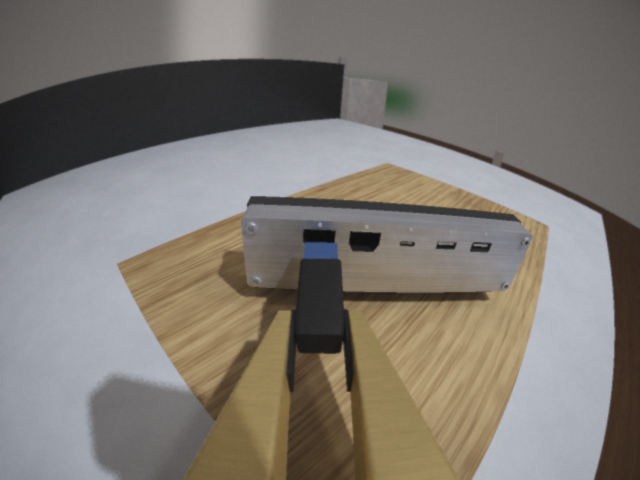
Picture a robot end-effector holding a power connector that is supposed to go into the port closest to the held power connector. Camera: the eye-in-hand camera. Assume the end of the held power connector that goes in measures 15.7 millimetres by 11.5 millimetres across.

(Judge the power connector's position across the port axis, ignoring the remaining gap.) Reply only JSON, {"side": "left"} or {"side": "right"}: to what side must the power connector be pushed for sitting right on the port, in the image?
{"side": "left"}
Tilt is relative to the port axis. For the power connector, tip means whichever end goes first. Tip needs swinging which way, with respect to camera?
Away from the camera.
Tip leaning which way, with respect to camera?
Toward the camera.
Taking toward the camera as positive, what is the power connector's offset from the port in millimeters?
-2.9 mm
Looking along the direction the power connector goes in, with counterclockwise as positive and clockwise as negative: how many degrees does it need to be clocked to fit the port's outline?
-3°
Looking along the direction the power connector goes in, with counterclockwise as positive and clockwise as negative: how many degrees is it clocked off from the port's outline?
3°
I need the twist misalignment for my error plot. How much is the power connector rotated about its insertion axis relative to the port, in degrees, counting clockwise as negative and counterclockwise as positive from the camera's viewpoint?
3°
